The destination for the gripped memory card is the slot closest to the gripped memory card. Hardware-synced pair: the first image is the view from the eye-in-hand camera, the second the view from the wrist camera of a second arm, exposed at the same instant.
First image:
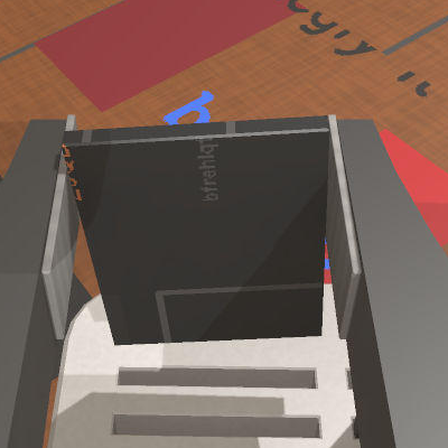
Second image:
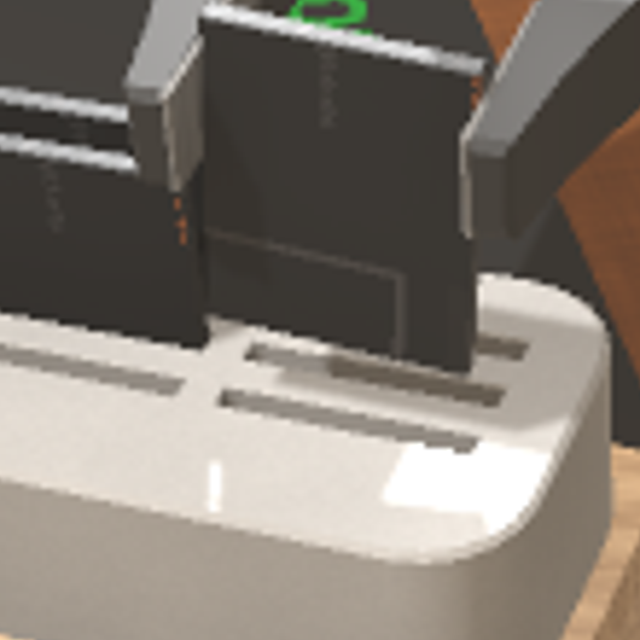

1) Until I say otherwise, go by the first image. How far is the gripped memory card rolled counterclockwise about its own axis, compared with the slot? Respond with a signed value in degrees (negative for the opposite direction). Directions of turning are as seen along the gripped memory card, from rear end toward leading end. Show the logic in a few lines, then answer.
Across its leading end, its midline runs from (115, 338) to (320, 329)
Matched to the slot, that would run from (115, 337) to (321, 331)
So it's rolled about 1° counterclockwise
Answer: 1
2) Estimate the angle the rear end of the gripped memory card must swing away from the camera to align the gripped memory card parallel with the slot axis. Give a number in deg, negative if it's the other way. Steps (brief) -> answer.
Leading end at (217, 334)
30 mm back along its center line: (196, 145)
If it were straight, that would be at (221, 144)
The difference has a component of 1.4 px toward the camera
At about 7.41 px/mm, that's 1.4 / 7.41 = 0.2 mm
Its rear end leans asin(0.2 / 30) = 0° that way
Answer: 0
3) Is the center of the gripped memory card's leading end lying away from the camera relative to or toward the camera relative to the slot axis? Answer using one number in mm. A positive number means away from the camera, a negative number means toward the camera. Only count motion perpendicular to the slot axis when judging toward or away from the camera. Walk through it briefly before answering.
The first image: leading end at (217, 334), slot at (216, 376)
The second image: leading end at (339, 340), slot at (346, 419)
Let g be the gap along the axis, d the offset away from the first image's camera, and s the offset to the right in the first image
s ≈ 0.0 mm
In the first image it looks 4.8 mm out along the axis: 0.53 g + 0.85 d = 4.8
In the second image it looks 6.9 mm out along the axis: 0.76 g - 0.59 d + 0.27 s = 6.9
Solving: g = 9.1 mm, d = 0.0 mm
Answer: 0.0
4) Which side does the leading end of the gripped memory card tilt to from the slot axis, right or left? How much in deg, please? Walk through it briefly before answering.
Leading end at (217, 334)
30 mm back along its center line: (196, 145)
If it were straight, that would be at (221, 144)
The difference has a component of 25.8 px left
At about 10.93 px/mm, that's 25.8 / 10.93 = 2.4 mm
Its rear end leans asin(2.4 / 30) = 5° that way, so its leading end points right
Answer: right, 5 degrees
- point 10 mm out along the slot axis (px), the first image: (217, 329)
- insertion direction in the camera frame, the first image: [0.00, 0.70, 0.71]
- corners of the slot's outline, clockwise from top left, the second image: (225, 385), (481, 435), (471, 454), (215, 403)
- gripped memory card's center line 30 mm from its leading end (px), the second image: (342, 57)
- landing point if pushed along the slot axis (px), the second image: (346, 419)
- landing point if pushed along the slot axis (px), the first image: (216, 376)
